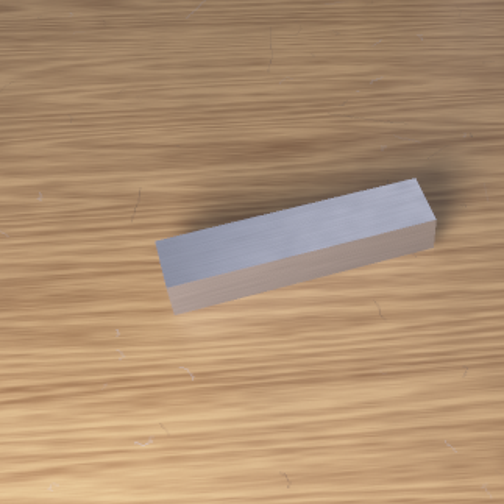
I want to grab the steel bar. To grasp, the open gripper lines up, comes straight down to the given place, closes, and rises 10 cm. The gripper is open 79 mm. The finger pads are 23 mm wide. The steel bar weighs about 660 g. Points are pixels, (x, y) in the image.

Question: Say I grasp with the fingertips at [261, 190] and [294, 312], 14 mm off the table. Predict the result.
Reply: It's held firmly, and lifts cleanly.
